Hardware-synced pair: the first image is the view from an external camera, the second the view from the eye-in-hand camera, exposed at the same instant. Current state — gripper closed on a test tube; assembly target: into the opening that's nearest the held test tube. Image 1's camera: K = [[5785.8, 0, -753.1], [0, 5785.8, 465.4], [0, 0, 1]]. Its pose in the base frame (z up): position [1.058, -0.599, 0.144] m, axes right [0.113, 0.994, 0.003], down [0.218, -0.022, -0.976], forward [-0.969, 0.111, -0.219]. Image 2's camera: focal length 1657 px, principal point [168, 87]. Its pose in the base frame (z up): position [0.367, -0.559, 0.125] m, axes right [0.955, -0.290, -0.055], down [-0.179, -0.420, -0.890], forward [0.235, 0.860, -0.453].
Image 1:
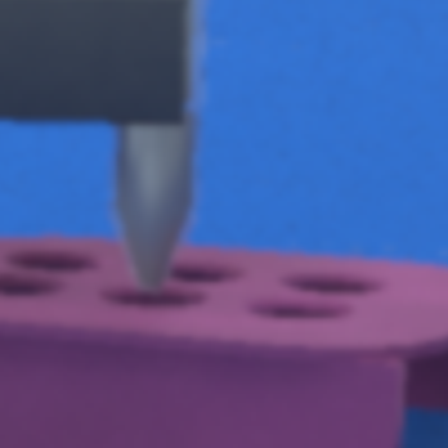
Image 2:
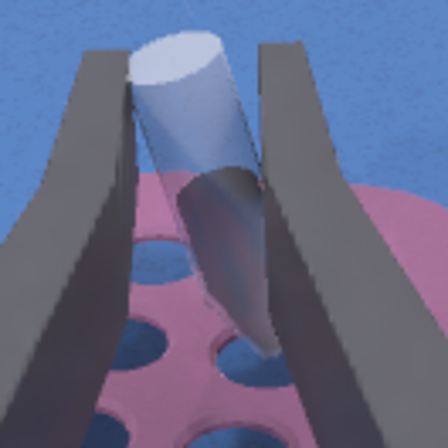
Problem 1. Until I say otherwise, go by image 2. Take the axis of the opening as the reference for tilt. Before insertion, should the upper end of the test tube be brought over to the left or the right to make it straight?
right
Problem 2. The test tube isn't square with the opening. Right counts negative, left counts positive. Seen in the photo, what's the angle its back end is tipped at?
14.0°
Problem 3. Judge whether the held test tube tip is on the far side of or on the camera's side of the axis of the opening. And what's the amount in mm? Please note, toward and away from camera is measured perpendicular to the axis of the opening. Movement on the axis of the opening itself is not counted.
camera's side, 1 mm
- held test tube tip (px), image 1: [149, 292]
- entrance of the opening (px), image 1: [154, 296]
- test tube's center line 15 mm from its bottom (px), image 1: [155, 163]
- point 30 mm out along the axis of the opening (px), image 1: [164, 39]
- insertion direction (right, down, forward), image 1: [0.00, 0.98, 0.22]
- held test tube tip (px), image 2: [271, 351]
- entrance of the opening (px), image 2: [267, 351]
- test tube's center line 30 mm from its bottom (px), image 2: [191, 117]
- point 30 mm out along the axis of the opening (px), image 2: [259, 107]
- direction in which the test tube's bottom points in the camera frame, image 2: [0.30, 0.85, 0.43]
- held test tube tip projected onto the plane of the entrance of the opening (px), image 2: [271, 354]
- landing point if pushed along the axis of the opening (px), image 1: [149, 296]
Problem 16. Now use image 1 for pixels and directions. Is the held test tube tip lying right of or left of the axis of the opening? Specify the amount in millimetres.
left, 1 mm
